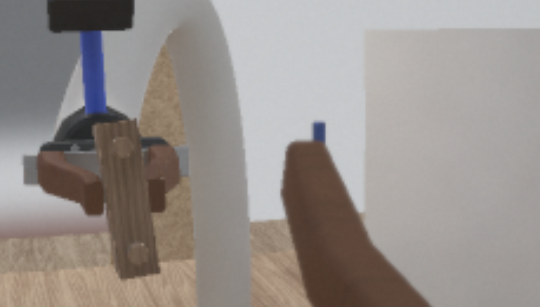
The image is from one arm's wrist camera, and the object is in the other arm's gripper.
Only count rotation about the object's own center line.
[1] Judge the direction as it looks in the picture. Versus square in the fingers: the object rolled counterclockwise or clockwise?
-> Counterclockwise

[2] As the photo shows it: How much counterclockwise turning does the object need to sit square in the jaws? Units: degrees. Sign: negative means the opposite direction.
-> -6

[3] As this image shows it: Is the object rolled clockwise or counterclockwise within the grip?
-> Counterclockwise

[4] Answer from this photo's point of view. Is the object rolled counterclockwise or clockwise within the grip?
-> Counterclockwise
